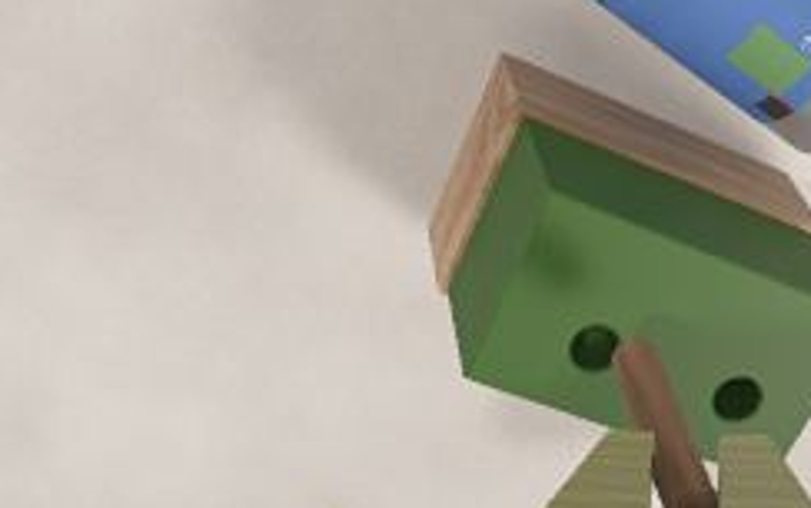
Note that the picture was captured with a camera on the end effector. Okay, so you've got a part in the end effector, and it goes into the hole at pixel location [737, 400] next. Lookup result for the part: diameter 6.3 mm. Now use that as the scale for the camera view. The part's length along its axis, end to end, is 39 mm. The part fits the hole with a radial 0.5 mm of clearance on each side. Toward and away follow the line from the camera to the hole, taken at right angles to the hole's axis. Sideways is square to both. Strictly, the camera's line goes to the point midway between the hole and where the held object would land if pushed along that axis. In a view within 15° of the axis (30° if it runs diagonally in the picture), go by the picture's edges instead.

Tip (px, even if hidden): (634, 356)
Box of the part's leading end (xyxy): [616, 339, 652, 372]
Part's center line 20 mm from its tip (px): (663, 432)
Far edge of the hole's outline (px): (744, 419)
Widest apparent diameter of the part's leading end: 37 px
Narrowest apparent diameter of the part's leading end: 32 px
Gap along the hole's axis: 11.8 mm
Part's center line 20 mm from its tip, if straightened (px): (663, 432)
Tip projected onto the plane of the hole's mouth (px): (619, 316)

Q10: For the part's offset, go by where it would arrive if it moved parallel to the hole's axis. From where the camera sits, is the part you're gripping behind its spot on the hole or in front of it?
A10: In front

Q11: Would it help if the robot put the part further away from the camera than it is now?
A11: Yes

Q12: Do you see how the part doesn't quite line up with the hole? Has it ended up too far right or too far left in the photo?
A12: It's ended up too far left.

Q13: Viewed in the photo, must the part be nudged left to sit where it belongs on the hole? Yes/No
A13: No
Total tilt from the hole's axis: 0 degrees
